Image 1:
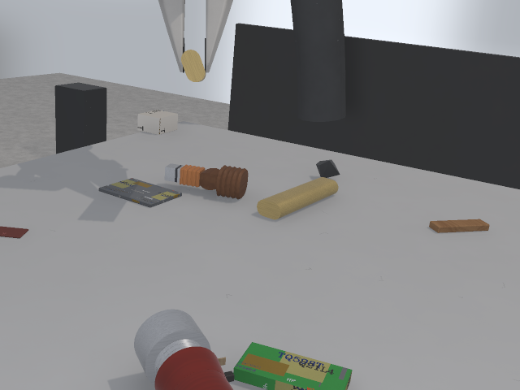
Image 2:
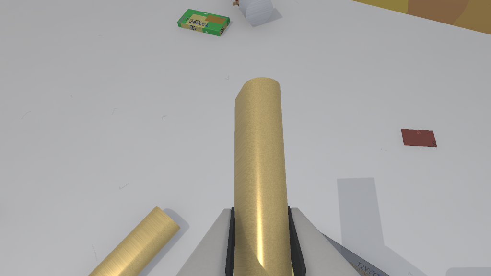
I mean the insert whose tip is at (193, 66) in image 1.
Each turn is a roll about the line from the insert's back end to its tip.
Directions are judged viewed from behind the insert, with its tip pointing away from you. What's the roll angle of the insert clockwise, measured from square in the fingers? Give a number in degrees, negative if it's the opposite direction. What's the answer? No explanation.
20
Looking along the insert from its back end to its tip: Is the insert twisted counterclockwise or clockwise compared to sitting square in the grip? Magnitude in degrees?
clockwise, 20 degrees
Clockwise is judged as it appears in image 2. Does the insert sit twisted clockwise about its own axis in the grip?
yes
